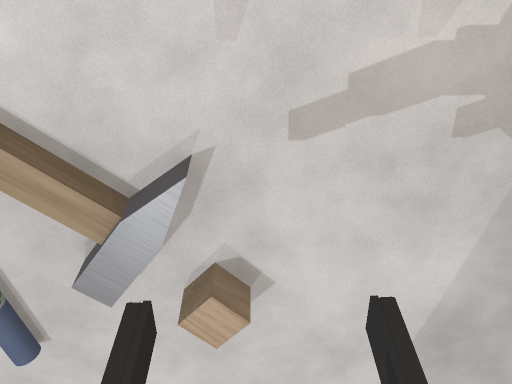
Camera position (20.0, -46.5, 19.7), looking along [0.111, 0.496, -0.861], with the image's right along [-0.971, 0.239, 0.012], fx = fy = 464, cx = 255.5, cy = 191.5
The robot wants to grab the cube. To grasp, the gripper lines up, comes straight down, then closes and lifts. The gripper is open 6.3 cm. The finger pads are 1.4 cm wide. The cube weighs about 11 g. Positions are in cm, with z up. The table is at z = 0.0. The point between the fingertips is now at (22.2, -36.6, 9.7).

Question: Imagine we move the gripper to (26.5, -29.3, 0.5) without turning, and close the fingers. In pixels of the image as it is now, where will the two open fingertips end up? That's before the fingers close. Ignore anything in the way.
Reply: (155, 300) and (268, 298)

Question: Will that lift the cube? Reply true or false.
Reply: true
